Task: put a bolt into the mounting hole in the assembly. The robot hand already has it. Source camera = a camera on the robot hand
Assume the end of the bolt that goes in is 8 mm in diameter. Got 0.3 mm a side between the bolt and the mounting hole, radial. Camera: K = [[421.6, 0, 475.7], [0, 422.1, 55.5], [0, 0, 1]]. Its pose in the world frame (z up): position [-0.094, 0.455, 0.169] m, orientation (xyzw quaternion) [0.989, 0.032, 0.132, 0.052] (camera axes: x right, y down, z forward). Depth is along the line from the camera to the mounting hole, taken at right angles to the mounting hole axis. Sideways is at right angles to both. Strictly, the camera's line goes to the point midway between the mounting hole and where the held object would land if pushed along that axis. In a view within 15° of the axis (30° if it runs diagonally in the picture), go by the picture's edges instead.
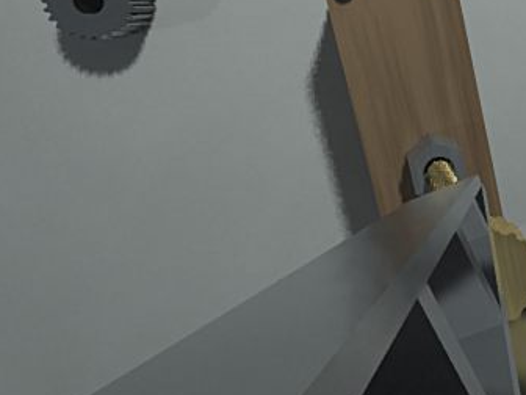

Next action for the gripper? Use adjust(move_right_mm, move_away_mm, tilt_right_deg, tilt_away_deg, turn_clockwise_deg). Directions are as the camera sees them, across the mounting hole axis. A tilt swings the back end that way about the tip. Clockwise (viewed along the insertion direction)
adjust(0.0, -0.3, 0, 0, 0)
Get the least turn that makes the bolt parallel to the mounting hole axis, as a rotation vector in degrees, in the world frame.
[0, 0, 0]
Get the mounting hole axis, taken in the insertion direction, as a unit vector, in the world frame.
[0.00, 0.00, -1.00]
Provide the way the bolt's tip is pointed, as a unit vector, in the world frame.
[0.00, 0.00, -1.00]
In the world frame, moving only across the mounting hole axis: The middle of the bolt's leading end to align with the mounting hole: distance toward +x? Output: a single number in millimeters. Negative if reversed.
-0.1
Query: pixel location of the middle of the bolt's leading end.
(439, 172)
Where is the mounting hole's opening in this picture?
(438, 172)
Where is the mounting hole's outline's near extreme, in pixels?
(433, 159)
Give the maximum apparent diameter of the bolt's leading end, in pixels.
26 px
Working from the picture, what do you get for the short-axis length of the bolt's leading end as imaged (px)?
24 px
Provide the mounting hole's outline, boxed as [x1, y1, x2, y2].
[424, 158, 453, 185]
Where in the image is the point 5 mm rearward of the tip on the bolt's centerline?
(442, 179)
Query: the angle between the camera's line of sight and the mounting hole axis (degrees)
23.8 degrees
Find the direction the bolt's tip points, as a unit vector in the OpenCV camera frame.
[-0.26, -0.11, 0.96]
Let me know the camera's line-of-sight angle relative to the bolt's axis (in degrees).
23.9 degrees
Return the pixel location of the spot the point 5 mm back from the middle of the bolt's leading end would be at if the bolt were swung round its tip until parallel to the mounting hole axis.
(442, 179)
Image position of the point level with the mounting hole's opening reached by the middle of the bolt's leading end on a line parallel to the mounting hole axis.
(439, 172)
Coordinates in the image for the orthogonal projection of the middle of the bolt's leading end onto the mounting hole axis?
(439, 172)
